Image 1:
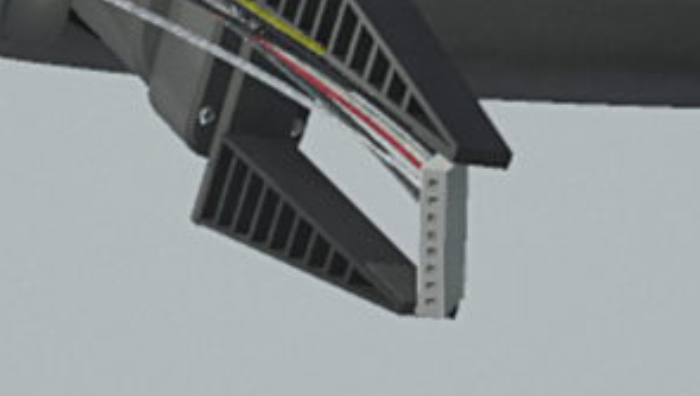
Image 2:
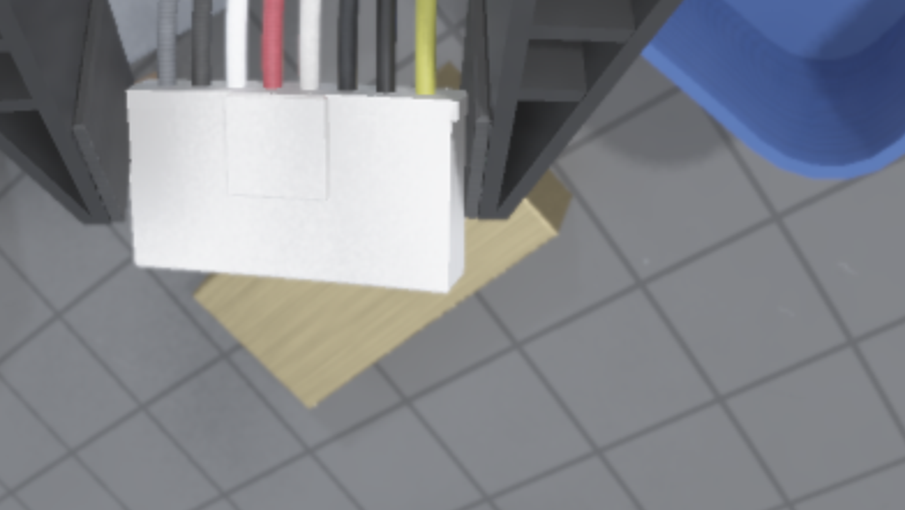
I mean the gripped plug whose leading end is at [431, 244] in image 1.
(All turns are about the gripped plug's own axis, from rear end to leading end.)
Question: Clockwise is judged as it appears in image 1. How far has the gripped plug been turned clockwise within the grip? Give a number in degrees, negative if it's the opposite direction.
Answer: -17
